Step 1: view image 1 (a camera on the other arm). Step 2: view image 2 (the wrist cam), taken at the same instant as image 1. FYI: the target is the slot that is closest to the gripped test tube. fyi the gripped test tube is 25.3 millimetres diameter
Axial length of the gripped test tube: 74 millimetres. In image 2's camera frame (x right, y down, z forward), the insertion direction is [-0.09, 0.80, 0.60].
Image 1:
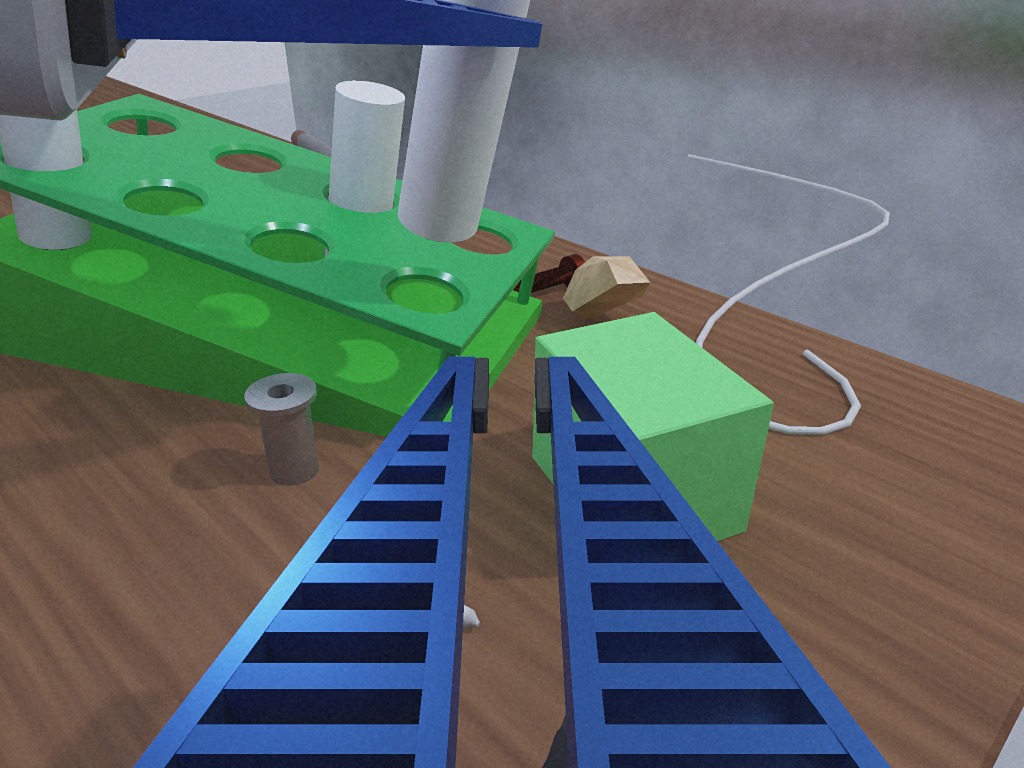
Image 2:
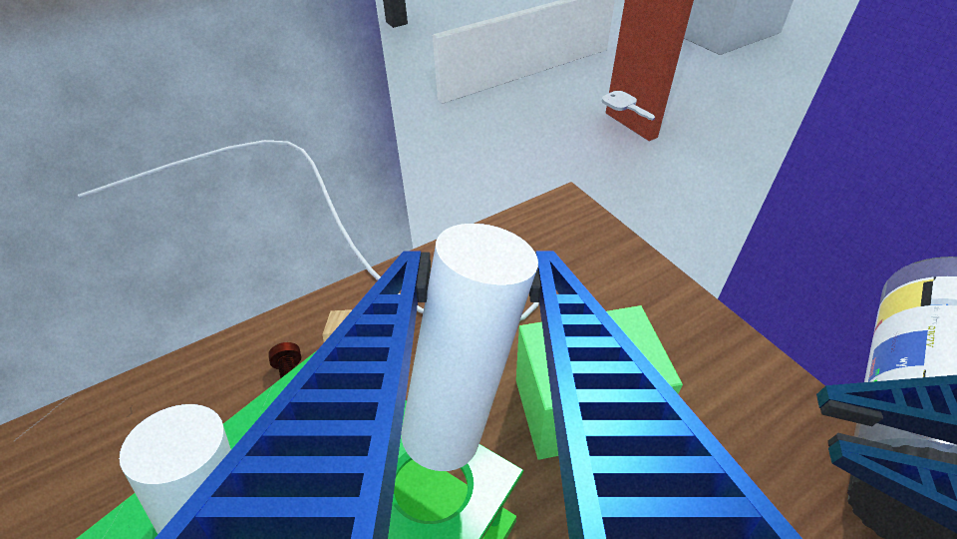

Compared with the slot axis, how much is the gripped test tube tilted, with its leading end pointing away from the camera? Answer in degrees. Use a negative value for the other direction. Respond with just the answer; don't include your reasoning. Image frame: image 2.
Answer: -1
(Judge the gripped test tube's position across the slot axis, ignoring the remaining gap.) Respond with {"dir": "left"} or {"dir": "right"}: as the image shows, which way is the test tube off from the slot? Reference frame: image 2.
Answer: {"dir": "right"}
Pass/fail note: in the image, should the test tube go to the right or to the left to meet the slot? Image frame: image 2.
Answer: To the left
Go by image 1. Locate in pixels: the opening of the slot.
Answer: (425, 289)
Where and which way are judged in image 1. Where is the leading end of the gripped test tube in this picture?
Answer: (437, 221)
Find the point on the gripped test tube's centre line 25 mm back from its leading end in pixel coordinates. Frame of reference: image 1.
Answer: (451, 148)
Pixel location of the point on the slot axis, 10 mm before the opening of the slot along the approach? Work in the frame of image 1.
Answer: (429, 262)
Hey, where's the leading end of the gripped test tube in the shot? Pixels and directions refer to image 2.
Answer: (440, 437)
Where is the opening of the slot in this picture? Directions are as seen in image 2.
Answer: (431, 481)
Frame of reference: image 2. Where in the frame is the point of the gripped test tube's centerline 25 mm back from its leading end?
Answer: (453, 386)
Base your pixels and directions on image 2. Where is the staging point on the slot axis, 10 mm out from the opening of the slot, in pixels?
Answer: (431, 465)
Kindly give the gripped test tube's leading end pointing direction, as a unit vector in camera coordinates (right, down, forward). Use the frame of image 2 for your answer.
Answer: [-0.20, 0.79, 0.58]
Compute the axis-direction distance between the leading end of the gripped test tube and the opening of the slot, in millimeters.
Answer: 25.5
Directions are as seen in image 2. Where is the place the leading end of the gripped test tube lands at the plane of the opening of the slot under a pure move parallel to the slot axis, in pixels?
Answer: (436, 481)
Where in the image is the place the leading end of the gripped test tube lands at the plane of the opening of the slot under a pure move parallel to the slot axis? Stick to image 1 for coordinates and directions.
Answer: (426, 292)
